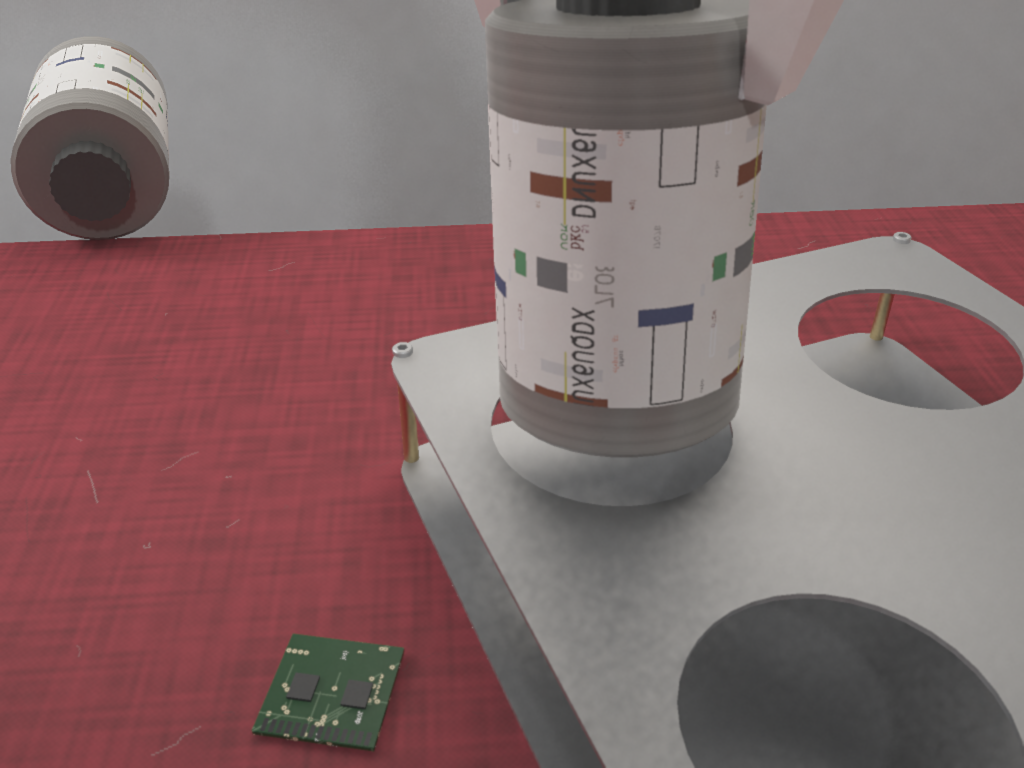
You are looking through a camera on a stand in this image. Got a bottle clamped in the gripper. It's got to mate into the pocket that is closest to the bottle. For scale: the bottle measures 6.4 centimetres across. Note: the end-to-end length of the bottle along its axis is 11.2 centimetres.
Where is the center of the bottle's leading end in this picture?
[618, 398]
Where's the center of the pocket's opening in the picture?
[610, 423]
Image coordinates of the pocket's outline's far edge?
[616, 355]
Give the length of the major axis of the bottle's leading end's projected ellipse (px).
223 px
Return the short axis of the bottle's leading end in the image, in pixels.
106 px
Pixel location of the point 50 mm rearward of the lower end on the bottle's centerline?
[622, 220]
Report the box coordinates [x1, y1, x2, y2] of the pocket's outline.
[491, 355, 732, 506]
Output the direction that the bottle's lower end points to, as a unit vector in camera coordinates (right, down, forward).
[0.03, 0.88, 0.47]
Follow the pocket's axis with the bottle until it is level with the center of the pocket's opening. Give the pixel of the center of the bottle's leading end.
[616, 419]
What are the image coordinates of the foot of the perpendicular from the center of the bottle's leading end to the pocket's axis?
[612, 402]
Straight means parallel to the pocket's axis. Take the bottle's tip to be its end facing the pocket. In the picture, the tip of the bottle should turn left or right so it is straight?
left
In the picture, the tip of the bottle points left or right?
right
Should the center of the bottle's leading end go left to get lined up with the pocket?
yes
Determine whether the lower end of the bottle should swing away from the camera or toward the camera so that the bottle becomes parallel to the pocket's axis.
away
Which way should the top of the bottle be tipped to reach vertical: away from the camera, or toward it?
toward
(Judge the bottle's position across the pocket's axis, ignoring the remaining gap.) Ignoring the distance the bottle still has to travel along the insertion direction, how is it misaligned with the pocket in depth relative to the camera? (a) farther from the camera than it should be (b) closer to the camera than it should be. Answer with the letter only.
a
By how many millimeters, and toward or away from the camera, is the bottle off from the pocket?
1.8 mm away from the camera.
